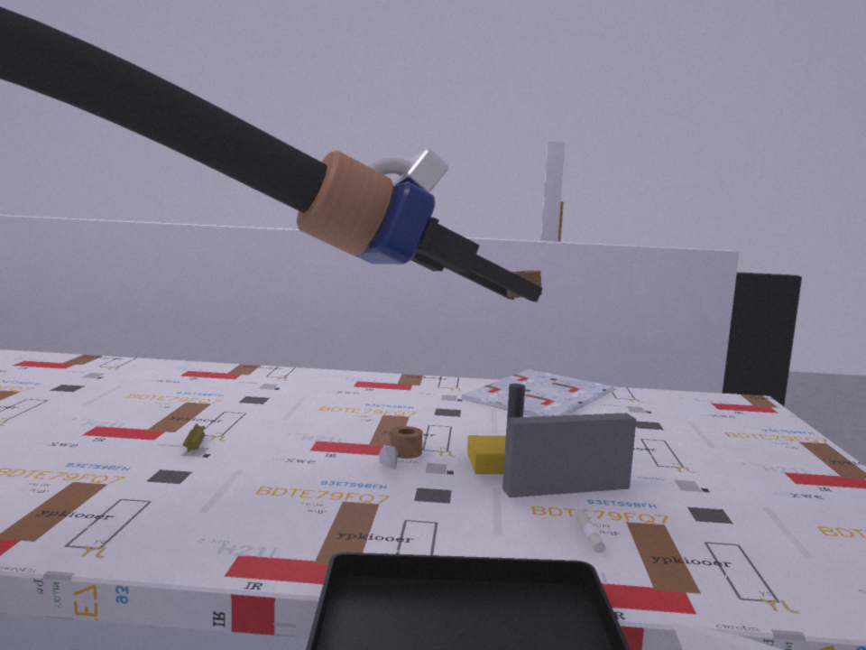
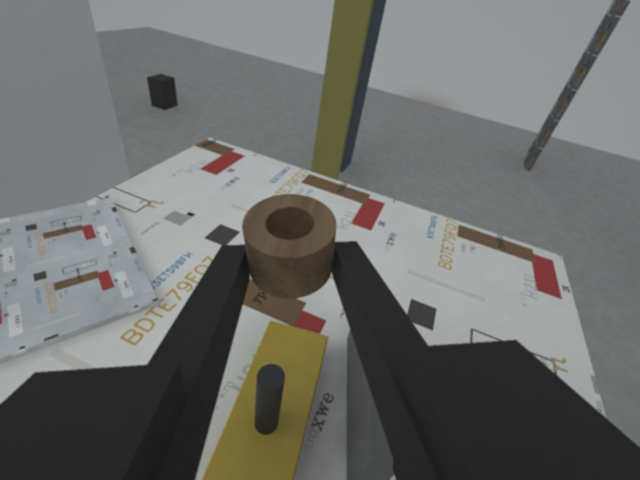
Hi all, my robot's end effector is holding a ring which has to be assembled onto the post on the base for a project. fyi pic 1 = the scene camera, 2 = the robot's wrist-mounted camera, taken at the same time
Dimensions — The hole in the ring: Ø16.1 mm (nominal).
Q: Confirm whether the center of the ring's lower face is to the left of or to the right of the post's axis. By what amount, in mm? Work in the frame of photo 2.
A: Right, 3 mm
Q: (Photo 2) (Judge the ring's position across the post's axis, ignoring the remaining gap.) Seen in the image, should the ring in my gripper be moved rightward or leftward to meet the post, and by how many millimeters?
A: Leftward, 3 mm
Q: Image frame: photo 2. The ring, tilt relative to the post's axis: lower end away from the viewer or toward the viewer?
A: Away
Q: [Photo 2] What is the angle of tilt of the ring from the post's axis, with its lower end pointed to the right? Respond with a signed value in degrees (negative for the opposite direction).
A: +5.7
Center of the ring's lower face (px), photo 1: [524, 295]
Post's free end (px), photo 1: [517, 385]
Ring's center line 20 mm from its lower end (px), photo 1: [523, 273]
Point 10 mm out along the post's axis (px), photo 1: [517, 375]
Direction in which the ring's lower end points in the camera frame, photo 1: [0.08, 0.99, 0.12]
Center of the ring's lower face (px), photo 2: [291, 264]
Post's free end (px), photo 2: [270, 376]
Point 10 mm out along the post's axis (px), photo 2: [271, 366]
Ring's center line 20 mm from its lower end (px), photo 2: [290, 225]
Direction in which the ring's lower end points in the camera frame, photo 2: [-0.06, 0.71, 0.70]
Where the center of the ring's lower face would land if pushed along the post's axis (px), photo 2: [277, 377]
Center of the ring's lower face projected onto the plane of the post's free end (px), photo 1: [518, 386]
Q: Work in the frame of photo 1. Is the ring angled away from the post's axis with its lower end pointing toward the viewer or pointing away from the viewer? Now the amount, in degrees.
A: Toward, 2.9°
